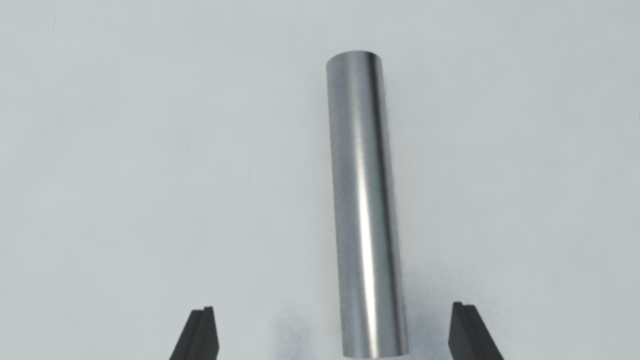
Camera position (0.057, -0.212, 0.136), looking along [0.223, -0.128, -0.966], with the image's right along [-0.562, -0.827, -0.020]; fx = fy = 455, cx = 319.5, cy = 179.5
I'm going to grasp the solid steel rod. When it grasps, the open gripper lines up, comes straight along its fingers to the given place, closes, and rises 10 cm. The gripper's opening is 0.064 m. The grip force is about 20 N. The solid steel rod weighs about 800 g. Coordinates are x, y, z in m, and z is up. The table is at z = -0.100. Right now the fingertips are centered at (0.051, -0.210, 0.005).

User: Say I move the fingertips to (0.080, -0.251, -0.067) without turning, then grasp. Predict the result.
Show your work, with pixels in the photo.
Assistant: Open fingertips: (299, 210) and (441, 207)
Their height above the table: 0.033 m
Way in: clear.
The fingers overlap it by 0.001 m from their tips.
They meet a corner or a slope.
That's too steep for friction to hold.
Answer: It slips out as the fingers close.
